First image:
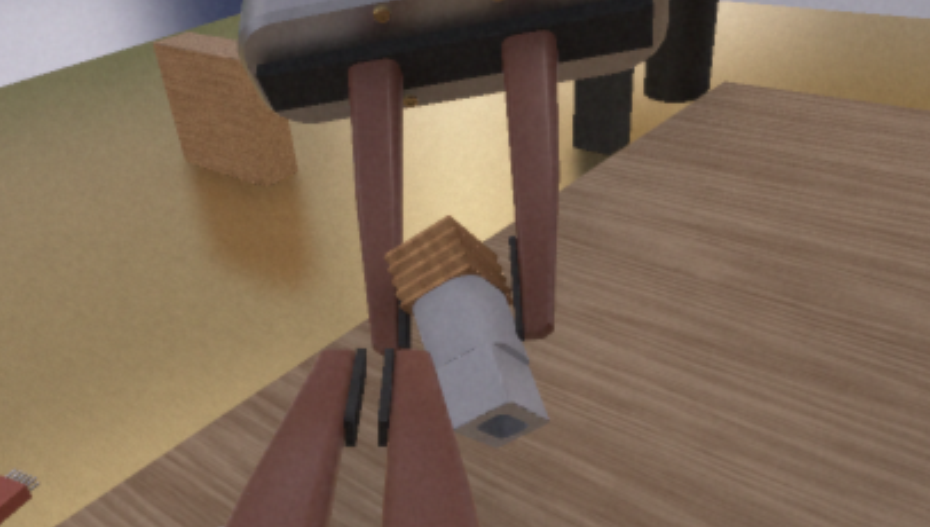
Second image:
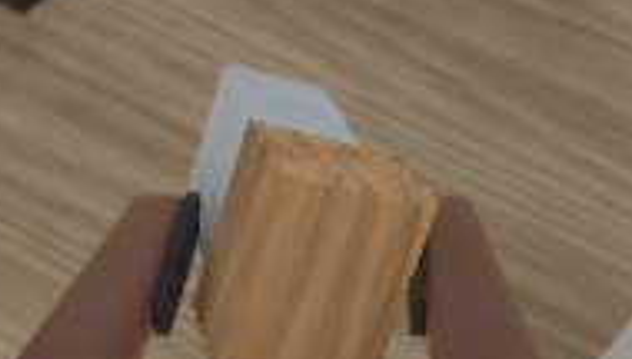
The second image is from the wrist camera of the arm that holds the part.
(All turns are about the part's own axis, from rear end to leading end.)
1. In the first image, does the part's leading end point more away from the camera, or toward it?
Toward
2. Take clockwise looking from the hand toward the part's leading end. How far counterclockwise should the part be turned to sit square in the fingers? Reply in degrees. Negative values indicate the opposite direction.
19
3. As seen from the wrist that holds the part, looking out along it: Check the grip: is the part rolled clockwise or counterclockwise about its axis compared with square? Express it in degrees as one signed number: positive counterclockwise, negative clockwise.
-19
